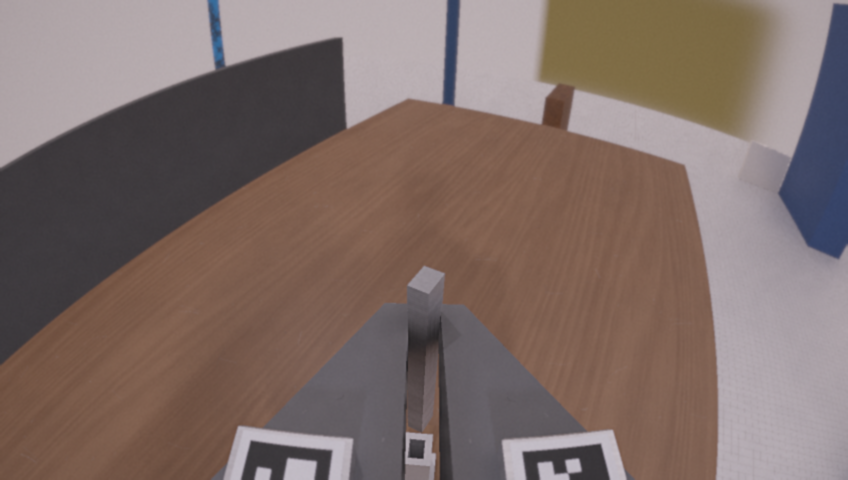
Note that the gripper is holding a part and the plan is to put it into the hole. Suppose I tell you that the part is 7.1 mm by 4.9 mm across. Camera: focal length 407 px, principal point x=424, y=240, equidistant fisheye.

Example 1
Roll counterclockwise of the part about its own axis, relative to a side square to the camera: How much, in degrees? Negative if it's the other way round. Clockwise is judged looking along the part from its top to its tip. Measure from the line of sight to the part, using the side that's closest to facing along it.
-27
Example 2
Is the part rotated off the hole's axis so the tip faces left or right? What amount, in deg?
0°
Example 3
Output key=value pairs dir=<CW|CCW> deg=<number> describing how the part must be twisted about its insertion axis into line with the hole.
dir=CCW deg=24
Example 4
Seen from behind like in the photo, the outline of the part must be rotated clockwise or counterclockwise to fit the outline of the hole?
counterclockwise
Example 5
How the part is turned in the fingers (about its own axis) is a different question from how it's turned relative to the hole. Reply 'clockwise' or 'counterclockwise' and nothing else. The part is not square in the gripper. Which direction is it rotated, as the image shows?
clockwise
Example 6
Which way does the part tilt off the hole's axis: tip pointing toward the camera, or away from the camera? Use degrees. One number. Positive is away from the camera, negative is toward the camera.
0
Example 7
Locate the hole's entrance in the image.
x=416, y=448
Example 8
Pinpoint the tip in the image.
x=420, y=421
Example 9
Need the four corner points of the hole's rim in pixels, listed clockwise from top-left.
x=409, y=438, x=425, y=440, x=423, y=459, x=407, y=457
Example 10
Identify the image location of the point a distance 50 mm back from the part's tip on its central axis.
x=425, y=312
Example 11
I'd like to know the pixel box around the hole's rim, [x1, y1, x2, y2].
[407, 438, 425, 459]
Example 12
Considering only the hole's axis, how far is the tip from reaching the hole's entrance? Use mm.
22 mm
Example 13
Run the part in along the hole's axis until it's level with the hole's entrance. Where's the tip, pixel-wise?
x=419, y=448
